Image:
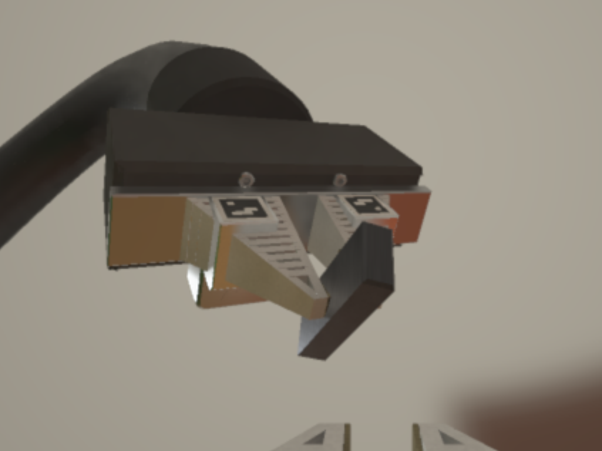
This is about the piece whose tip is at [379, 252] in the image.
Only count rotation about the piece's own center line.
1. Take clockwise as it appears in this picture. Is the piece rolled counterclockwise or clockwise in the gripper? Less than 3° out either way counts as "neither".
clockwise

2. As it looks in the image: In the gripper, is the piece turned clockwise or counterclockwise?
clockwise

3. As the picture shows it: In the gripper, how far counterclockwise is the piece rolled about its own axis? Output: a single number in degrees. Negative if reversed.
-19.9

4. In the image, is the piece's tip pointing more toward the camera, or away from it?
toward
